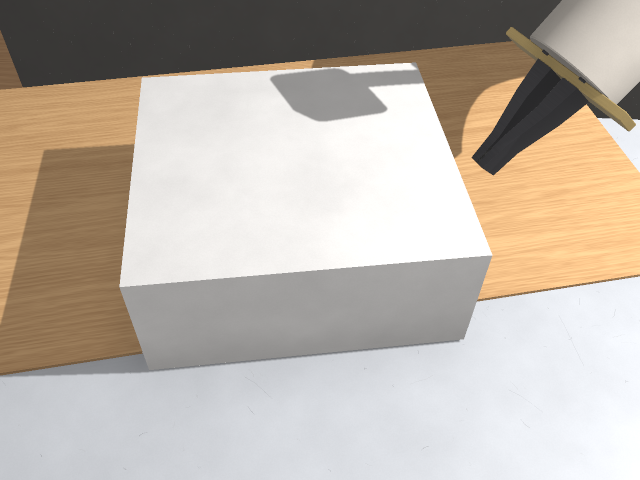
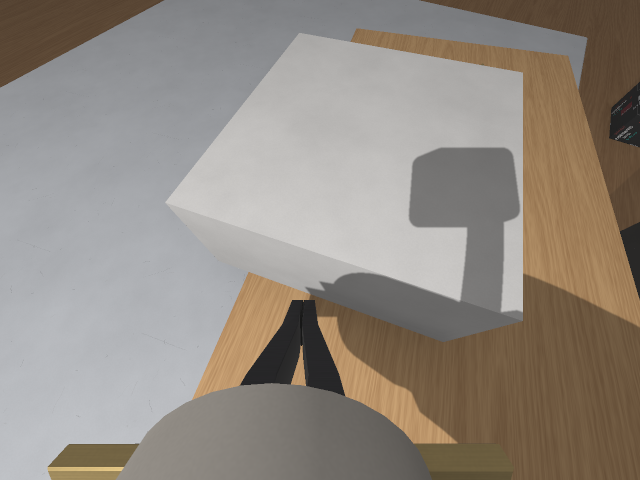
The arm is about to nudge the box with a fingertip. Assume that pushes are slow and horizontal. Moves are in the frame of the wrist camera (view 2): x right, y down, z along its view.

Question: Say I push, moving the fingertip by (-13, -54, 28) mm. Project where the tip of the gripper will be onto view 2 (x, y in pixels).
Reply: (287, 219)

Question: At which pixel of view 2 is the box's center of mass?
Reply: (363, 171)

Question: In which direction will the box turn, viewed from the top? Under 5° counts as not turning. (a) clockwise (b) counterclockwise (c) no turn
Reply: a
